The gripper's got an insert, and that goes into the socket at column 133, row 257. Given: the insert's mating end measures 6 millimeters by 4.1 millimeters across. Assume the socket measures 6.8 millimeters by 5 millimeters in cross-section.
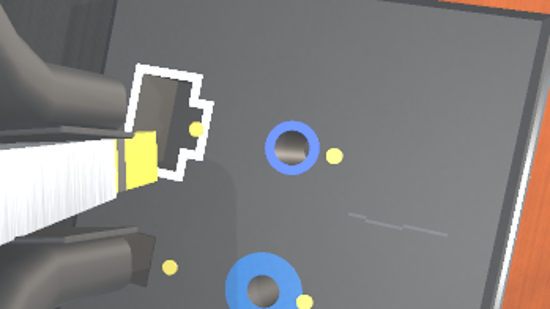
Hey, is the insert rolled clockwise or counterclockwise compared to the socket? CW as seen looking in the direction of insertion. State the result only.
Counterclockwise

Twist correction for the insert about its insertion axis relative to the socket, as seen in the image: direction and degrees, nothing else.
clockwise 12°

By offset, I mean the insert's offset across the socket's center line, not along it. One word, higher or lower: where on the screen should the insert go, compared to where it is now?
lower

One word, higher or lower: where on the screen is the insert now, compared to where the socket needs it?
higher

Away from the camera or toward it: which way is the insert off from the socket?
toward

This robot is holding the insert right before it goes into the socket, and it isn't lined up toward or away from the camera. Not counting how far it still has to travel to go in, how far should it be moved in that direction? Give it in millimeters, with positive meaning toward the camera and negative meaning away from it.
-8.2 mm

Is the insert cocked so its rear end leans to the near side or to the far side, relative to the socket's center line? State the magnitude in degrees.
1° to the far side

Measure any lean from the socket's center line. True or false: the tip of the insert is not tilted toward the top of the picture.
False

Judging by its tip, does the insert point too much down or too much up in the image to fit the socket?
up

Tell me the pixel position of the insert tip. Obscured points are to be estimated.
(141,156)

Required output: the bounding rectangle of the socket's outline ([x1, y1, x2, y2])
[112, 229, 154, 286]

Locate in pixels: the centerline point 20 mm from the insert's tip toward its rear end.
(72,171)

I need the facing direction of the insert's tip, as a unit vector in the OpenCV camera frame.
[0.45, -0.08, 0.89]

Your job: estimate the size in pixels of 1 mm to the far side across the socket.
6.8

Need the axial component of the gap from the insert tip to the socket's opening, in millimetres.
14.4

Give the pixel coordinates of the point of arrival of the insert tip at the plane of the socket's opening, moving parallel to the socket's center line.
(179,157)
